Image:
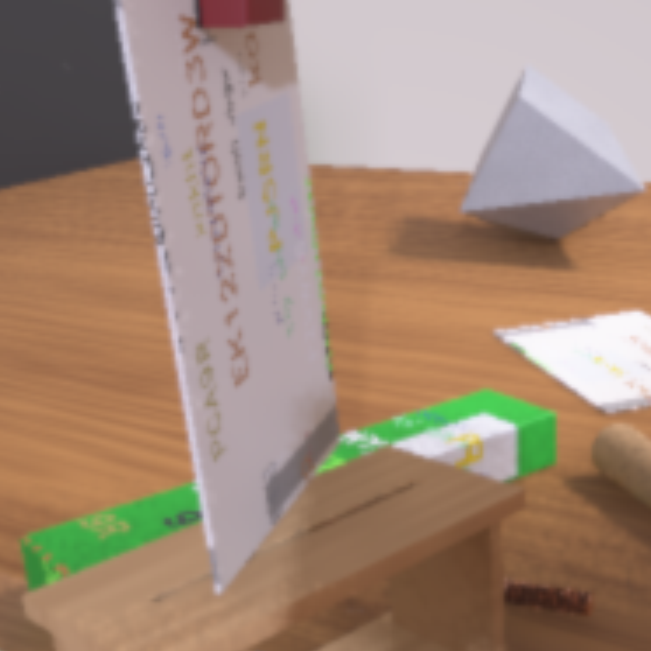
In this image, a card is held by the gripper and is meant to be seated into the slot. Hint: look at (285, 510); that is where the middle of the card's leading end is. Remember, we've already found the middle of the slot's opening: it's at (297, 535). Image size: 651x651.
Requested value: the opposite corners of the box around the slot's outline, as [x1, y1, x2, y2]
[153, 480, 420, 600]
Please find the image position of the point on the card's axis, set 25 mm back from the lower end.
(265, 366)
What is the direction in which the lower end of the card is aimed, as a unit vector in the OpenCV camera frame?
[0.10, 0.91, 0.41]
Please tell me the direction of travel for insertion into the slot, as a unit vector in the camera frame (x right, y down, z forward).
[0.06, 0.92, 0.38]
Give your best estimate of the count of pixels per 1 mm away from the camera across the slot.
2.7
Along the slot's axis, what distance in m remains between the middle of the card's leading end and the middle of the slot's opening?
0.001 m
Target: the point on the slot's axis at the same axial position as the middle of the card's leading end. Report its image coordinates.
(297, 527)
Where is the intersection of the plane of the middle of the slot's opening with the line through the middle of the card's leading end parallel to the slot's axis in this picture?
(286, 517)
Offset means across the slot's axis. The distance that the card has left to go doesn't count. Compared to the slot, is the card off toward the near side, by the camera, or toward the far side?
Toward the far side, 7 mm.
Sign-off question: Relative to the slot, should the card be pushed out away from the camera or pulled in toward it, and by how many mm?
In toward the camera, 7 mm
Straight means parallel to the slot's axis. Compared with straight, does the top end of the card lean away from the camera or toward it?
toward
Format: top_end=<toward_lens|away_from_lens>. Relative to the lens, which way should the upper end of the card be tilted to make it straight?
top_end=away_from_lens
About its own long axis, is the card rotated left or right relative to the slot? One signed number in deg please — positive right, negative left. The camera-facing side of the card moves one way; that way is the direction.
29
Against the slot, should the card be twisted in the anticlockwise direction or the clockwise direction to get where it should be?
clockwise
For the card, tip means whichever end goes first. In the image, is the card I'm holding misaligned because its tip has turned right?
Yes
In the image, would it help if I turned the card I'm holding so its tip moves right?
No
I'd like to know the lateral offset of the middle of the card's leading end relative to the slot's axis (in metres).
0.007
